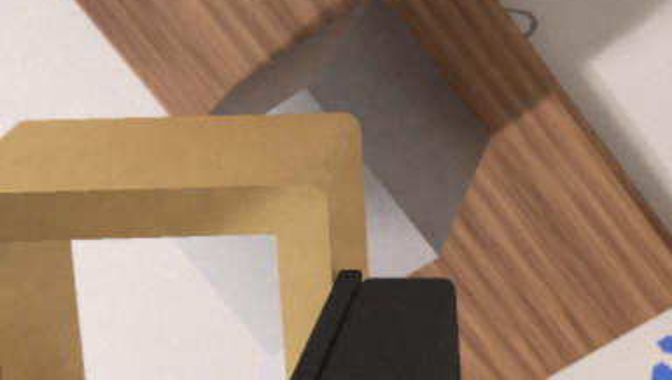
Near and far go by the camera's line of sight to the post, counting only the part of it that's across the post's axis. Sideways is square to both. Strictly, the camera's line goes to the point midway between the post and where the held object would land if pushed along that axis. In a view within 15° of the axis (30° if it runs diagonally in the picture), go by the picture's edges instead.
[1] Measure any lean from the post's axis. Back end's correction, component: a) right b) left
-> b

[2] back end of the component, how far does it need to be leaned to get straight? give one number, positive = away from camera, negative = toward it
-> +8°

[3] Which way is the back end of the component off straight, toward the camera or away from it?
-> Toward the camera, by 8°.

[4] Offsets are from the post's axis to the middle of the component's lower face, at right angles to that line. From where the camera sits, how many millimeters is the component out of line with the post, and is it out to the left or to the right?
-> 5.0 mm, to the left

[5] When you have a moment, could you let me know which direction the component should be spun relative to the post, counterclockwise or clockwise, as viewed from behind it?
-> Counterclockwise
